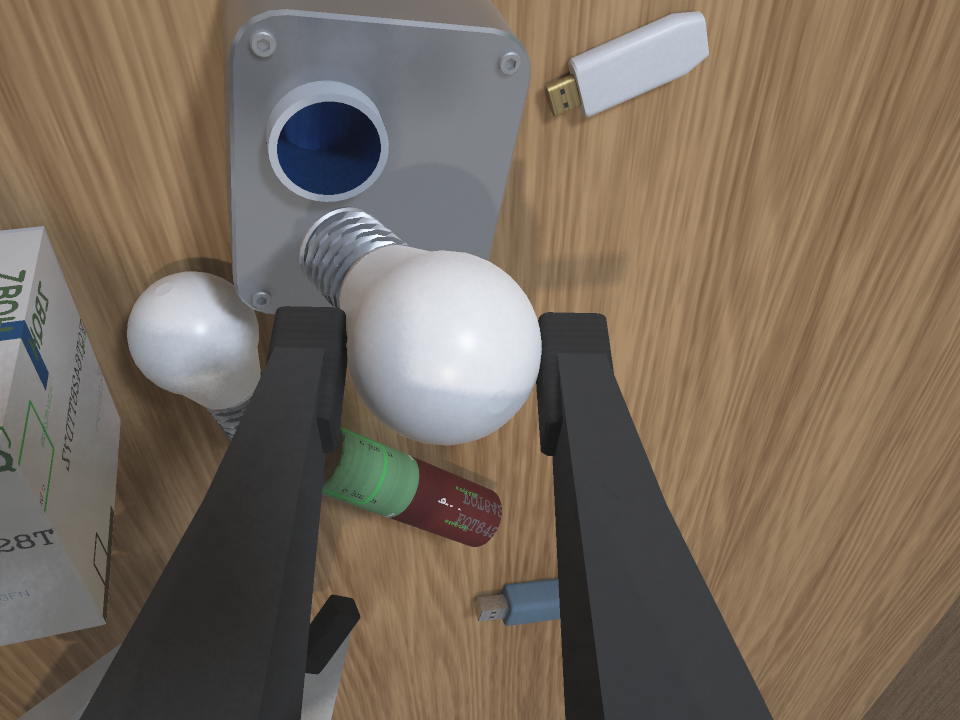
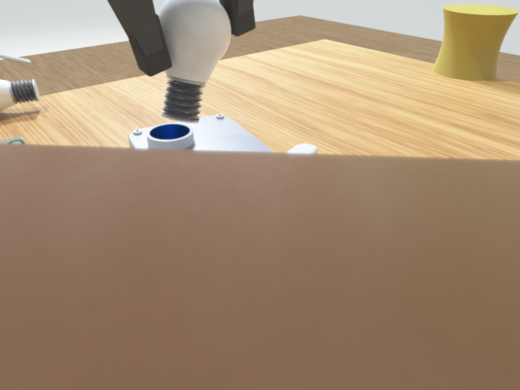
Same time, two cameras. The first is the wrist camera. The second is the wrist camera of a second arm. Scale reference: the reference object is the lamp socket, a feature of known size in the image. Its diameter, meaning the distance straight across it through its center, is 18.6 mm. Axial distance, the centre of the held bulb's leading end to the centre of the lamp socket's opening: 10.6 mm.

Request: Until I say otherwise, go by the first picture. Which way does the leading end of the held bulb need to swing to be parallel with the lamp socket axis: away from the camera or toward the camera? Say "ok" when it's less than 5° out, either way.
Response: ok
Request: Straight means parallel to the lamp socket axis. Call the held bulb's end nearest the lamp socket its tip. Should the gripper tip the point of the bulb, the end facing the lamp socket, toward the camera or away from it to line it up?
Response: Toward the camera
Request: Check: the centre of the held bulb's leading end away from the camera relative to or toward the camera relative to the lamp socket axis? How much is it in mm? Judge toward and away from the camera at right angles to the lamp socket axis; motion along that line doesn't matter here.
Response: away, 13.5 mm
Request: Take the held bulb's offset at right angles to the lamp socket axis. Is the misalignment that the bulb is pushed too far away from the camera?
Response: Yes
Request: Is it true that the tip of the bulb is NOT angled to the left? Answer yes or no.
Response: no
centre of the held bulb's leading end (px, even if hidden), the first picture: (340, 247)
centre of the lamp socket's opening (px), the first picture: (329, 150)
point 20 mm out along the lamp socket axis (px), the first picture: (345, 211)
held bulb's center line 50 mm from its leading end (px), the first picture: (498, 399)
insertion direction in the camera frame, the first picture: [-0.26, -0.67, 0.69]
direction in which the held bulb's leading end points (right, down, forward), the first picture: [-0.56, -0.52, 0.64]
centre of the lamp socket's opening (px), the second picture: (169, 131)
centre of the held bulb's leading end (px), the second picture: (179, 119)
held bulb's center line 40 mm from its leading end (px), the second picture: (195, 19)
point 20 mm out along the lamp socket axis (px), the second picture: (164, 89)
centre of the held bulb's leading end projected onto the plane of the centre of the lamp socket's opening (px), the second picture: (182, 142)
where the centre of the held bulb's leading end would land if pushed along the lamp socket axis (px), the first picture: (332, 215)
